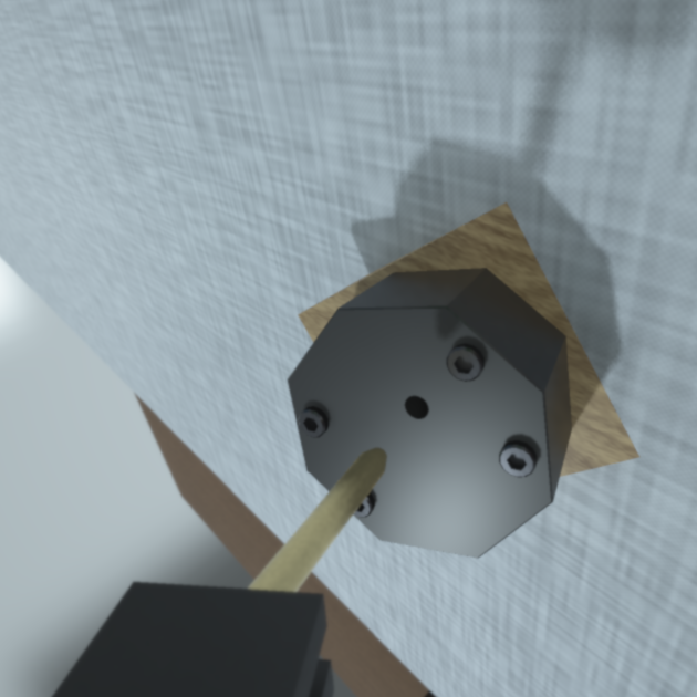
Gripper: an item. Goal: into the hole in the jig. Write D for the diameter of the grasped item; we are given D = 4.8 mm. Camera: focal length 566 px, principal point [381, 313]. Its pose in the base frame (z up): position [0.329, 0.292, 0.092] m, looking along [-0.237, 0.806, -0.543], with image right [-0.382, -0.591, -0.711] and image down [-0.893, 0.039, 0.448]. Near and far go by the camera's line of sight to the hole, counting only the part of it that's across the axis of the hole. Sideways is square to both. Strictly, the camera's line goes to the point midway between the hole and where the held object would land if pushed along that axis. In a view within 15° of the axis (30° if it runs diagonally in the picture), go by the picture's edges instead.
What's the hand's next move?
It's lined up and straight, so push it straight in.

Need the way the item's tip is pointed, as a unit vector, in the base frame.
[-0.08, 0.43, -0.90]

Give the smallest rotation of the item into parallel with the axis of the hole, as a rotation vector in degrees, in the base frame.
[0, 0, 0]
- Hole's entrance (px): [416, 407]
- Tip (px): [379, 454]
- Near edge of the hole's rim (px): [423, 398]
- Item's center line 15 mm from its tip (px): [335, 510]
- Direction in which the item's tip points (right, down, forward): [0.41, -0.31, 0.85]
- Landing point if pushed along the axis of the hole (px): [416, 407]
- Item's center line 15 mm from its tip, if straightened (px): [335, 510]
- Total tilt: 0.0 deg
